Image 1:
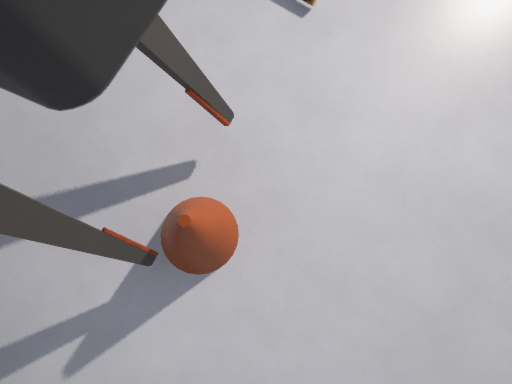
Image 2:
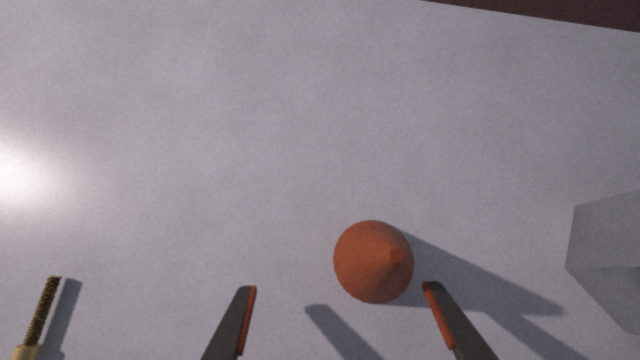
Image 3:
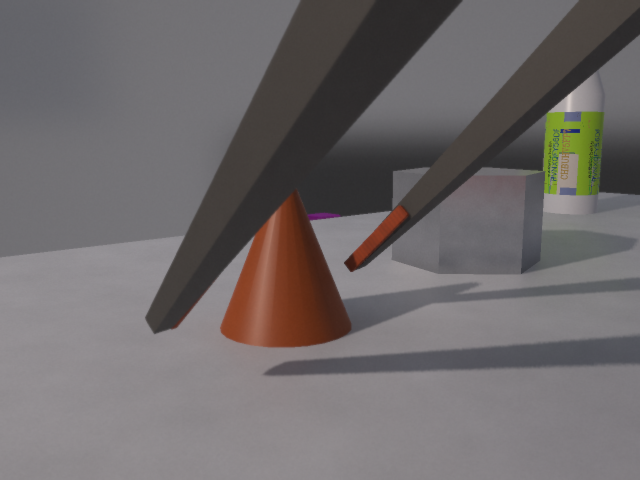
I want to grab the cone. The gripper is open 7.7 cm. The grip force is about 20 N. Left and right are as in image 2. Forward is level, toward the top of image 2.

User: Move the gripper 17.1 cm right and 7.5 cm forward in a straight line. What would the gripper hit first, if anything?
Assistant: The cone
